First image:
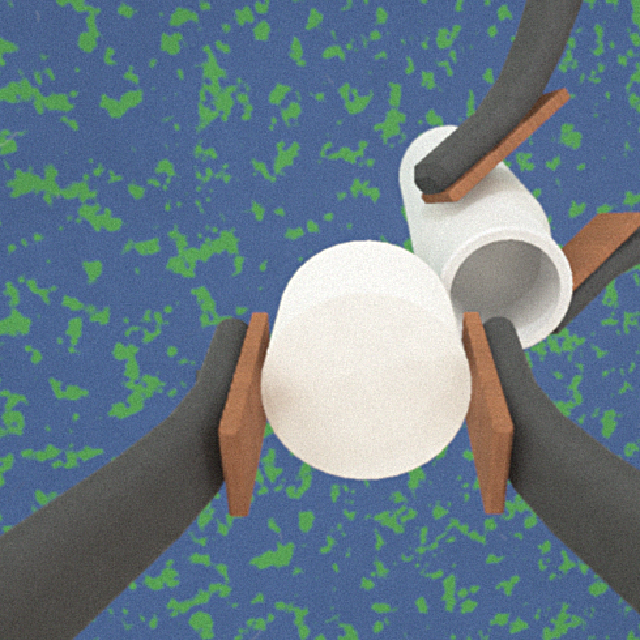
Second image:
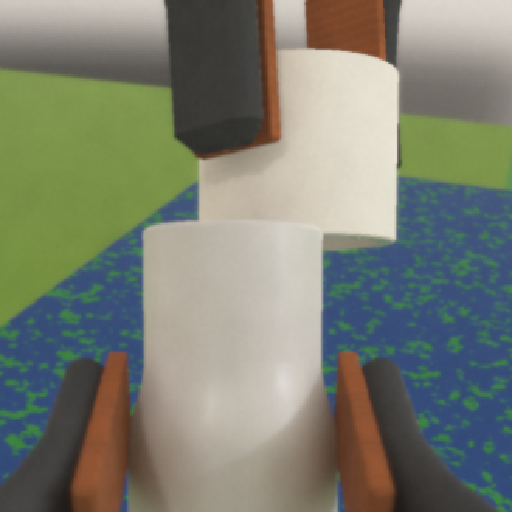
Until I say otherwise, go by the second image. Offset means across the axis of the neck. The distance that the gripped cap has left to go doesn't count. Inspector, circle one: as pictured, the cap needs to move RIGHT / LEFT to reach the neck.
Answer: Left
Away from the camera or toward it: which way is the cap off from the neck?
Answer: away
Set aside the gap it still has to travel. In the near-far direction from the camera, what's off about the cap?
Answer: It's too far from the camera.
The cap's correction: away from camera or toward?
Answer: Toward the camera.
